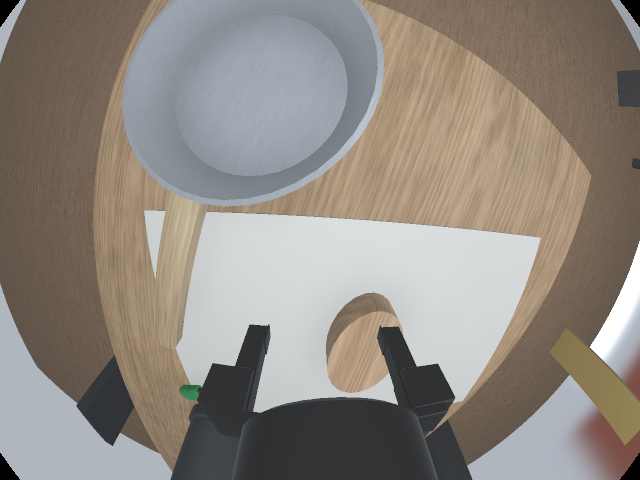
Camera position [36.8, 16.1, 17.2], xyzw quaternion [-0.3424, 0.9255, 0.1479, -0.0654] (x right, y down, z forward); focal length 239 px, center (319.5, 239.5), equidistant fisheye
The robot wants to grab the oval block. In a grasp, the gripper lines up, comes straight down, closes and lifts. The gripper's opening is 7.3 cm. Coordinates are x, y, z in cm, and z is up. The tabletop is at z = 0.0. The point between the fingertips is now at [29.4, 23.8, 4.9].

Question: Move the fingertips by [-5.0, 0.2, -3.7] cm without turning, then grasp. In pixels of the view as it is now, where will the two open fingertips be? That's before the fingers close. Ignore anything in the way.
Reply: [322, 333] and [402, 331]

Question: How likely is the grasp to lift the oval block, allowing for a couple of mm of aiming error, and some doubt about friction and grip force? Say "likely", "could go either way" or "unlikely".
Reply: likely

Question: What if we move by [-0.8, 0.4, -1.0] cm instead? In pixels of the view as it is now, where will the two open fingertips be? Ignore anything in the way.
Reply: [278, 330] and [378, 330]

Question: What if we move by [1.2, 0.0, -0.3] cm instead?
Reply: [256, 318] and [365, 321]
